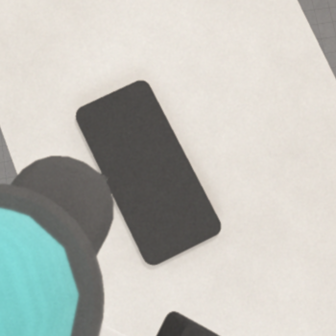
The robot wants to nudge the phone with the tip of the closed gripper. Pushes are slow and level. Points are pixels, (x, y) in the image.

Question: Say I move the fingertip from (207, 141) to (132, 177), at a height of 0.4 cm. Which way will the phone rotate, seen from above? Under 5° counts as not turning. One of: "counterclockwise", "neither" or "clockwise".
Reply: neither
